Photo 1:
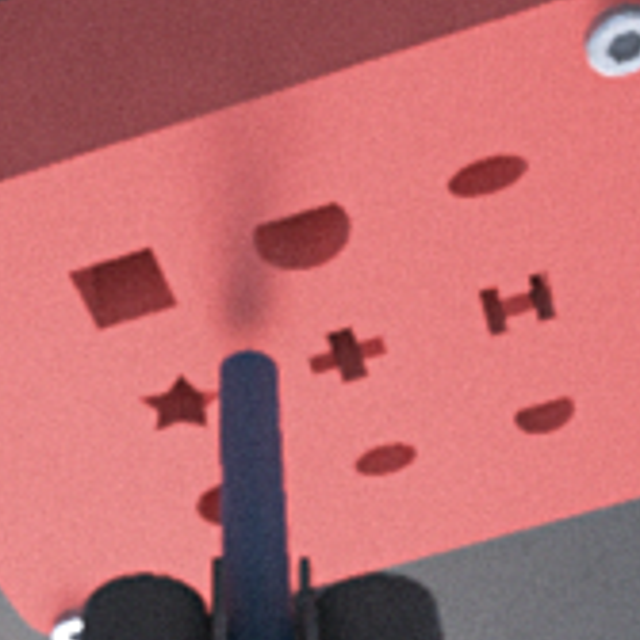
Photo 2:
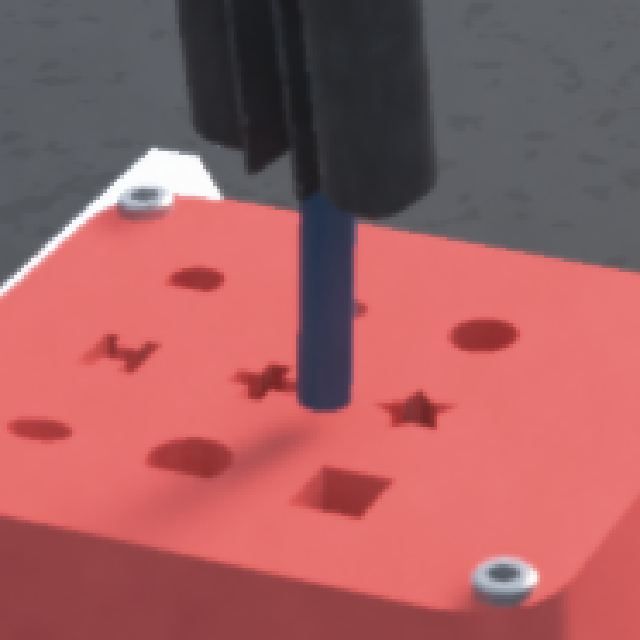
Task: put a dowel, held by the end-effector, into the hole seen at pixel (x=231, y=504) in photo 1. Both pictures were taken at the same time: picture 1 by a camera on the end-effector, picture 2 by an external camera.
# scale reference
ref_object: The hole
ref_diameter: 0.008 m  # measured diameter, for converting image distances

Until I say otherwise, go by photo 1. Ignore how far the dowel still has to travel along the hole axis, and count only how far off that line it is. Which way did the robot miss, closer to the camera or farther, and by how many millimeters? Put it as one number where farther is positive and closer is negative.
-24 mm
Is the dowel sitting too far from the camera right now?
No
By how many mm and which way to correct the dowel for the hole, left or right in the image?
4 mm left
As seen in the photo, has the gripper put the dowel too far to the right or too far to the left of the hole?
It has put it too far to the right.
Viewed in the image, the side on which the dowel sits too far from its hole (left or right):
Right
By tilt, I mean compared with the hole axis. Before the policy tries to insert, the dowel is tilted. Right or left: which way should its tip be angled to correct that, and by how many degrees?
Left, 6 degrees
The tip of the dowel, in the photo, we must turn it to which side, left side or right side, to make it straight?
left
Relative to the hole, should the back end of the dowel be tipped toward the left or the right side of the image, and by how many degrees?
Toward the right side, 6 degrees
